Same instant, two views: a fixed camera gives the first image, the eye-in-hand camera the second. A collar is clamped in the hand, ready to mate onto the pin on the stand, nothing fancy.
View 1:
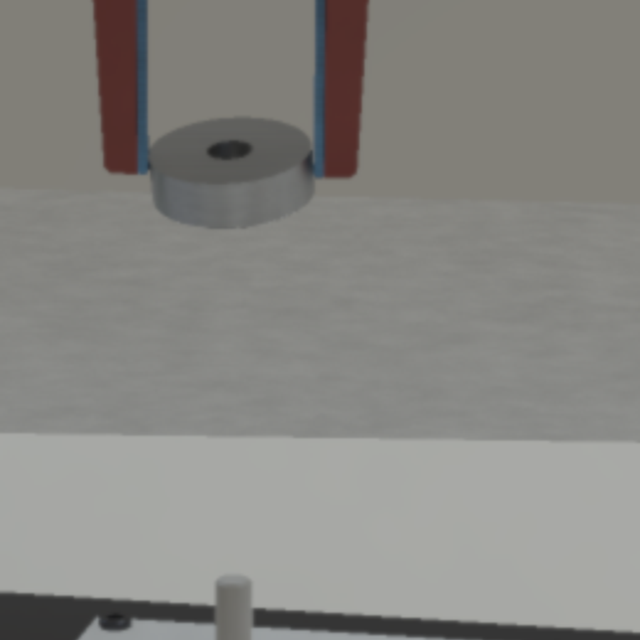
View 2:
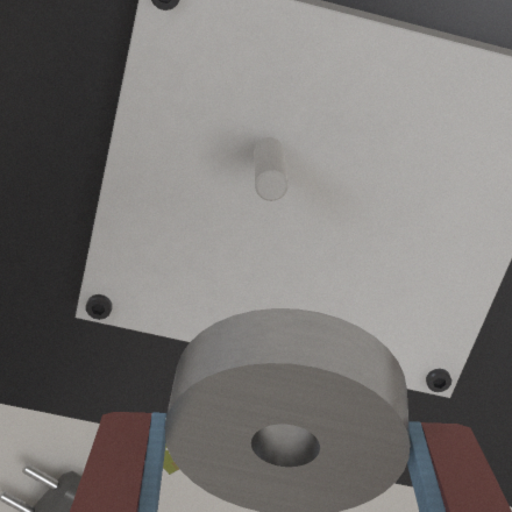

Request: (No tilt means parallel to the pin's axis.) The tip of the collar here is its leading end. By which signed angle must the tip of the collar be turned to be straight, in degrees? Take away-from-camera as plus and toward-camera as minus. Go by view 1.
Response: -14°
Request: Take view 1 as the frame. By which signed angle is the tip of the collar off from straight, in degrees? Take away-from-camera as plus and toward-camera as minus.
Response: +14°
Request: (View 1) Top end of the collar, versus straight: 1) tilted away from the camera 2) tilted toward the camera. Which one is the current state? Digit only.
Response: 2
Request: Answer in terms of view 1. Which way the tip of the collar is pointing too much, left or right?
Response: It points too much to the right.
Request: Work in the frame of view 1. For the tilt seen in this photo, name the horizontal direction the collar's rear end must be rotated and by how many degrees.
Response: Right, 5°
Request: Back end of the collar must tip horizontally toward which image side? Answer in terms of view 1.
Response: Right
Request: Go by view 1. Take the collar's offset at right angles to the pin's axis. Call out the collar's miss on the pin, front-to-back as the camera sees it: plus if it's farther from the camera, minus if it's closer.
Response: +3.3 mm
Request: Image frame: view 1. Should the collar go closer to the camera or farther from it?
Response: Closer
